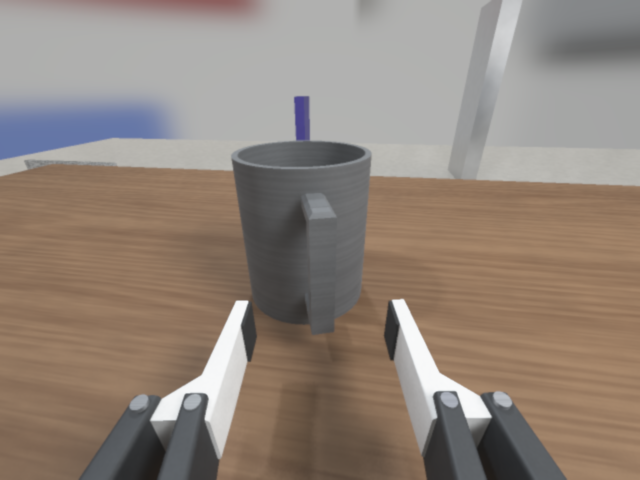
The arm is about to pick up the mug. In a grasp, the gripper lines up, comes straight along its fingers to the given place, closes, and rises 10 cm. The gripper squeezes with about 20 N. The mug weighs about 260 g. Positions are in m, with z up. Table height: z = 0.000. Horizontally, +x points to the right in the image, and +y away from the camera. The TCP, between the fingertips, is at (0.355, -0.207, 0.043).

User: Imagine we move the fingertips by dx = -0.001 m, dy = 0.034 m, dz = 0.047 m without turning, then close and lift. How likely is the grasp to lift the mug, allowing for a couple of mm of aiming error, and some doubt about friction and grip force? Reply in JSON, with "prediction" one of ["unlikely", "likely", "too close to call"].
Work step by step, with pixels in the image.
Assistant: Open fingertips: (255, 194) and (379, 193)
Their height above the table: 0.090 m
Way in: clear.
The fingers overlap it by 0.022 m from their tips.
Width at the pads: 0.014 m
Once gripped, the pads press on it head-on.
Weight: about 260 g
Center of mass: (306, 239)
The pads can hold that.
Answer: {"prediction": "likely"}
